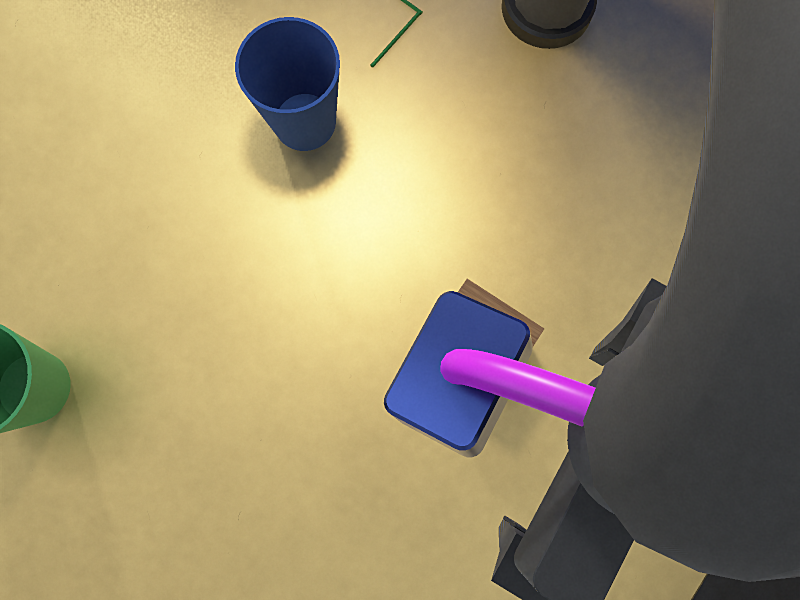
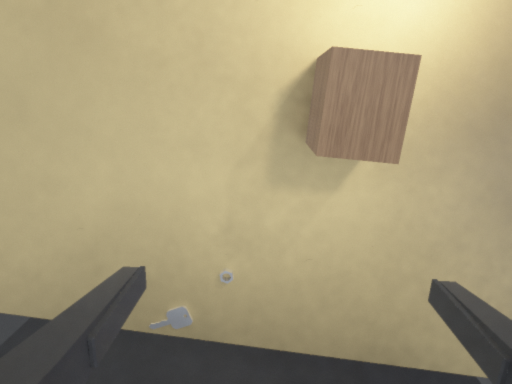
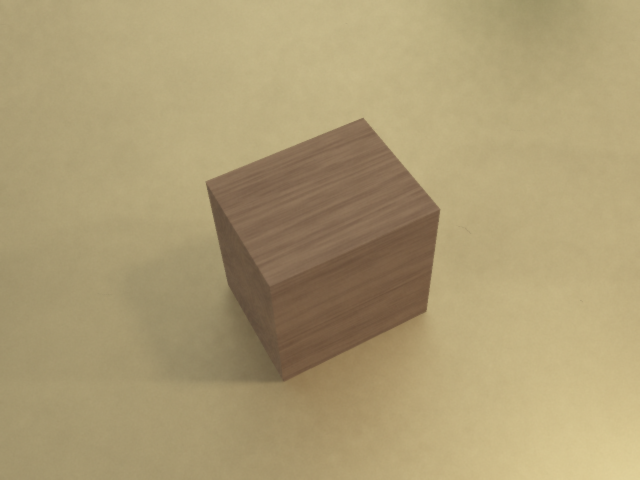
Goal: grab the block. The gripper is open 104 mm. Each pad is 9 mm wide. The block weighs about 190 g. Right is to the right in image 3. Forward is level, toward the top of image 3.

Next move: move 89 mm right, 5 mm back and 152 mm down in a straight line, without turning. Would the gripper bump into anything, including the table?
No.
